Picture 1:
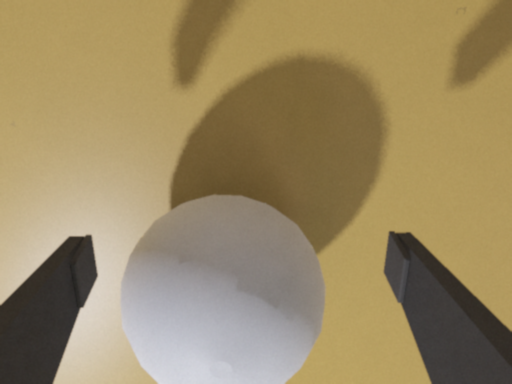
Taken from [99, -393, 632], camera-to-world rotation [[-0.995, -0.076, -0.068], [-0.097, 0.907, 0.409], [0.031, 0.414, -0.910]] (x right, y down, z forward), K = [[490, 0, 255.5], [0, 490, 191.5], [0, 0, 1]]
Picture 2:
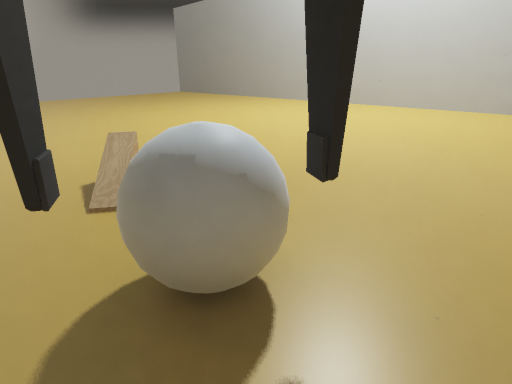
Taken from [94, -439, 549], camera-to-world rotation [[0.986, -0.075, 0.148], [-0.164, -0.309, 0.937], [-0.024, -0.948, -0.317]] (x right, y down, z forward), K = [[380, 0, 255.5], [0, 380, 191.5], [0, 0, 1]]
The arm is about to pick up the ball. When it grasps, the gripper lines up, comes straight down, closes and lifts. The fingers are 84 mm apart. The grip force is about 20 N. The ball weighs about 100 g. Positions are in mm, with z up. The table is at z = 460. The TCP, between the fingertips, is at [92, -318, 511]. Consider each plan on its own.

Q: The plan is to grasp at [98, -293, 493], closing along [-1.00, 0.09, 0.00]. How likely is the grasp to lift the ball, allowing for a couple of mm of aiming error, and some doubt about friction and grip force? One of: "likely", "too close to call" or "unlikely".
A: likely

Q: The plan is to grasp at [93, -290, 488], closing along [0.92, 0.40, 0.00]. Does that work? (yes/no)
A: yes

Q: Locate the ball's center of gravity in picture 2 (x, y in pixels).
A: [205, 206]

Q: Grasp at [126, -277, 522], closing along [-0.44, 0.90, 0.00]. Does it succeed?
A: No

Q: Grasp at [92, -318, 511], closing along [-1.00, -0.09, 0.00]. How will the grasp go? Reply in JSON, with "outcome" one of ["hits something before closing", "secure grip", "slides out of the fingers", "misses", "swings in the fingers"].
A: {"outcome": "slides out of the fingers"}

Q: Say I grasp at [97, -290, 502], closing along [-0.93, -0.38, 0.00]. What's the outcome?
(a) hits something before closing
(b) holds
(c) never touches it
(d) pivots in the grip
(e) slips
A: b

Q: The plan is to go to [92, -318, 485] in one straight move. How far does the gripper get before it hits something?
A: All the way

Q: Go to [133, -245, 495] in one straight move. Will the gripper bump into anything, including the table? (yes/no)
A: yes

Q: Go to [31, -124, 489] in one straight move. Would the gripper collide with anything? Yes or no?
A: Yes
